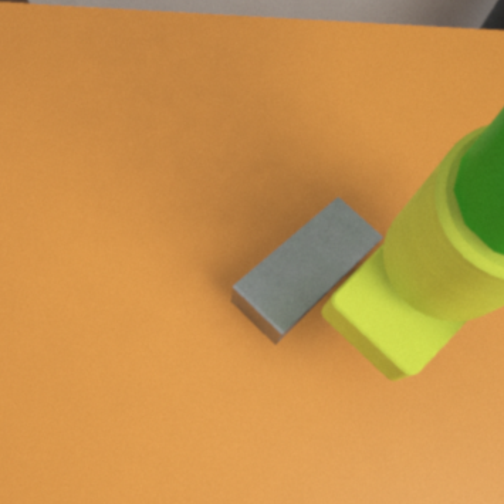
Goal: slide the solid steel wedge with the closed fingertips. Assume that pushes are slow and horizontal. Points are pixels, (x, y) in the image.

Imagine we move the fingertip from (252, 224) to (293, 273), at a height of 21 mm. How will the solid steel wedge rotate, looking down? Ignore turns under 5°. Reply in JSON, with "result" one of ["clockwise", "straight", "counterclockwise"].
{"result": "straight"}
